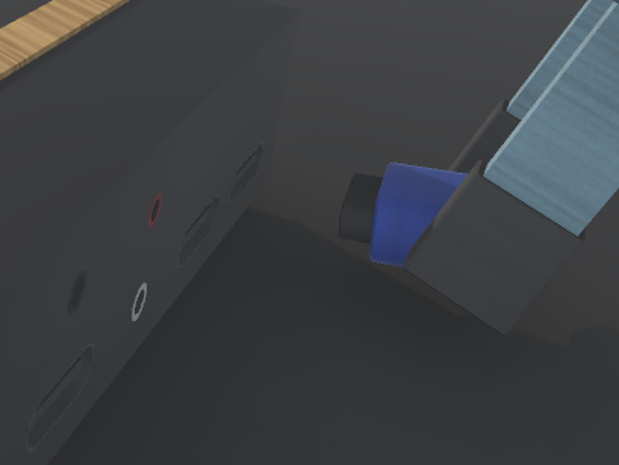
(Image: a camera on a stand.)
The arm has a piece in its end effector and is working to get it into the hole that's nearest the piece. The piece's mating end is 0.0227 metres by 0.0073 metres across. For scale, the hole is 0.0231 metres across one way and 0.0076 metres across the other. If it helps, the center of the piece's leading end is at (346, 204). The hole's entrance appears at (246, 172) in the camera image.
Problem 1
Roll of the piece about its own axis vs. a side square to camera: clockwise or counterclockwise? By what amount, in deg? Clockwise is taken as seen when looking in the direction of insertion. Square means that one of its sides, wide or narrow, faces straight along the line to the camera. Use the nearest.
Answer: counterclockwise, 22.4°
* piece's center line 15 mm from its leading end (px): (427, 218)
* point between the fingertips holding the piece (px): (469, 252)

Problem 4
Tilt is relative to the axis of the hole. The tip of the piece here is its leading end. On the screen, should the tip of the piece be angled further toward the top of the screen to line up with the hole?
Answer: Yes

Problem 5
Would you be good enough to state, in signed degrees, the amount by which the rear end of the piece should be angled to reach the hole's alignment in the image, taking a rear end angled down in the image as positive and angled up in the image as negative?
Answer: +7.0°

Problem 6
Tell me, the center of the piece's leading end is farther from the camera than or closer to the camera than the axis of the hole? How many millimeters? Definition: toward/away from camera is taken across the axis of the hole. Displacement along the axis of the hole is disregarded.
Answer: closer, 1.0 mm
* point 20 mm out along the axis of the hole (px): (345, 201)
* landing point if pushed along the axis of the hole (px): (245, 175)
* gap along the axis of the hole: 20.5 mm
